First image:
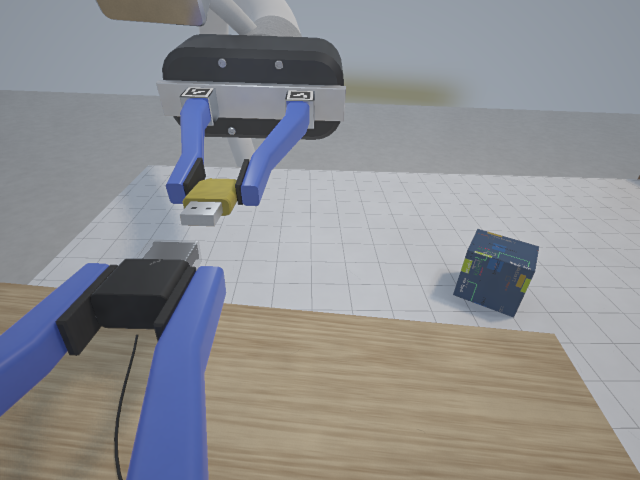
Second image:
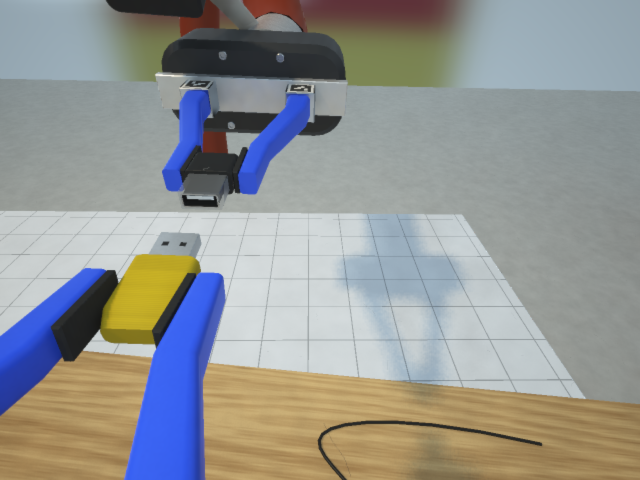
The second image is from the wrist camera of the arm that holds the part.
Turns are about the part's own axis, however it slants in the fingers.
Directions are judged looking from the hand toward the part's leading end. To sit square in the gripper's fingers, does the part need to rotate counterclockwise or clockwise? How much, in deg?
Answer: 0.0°
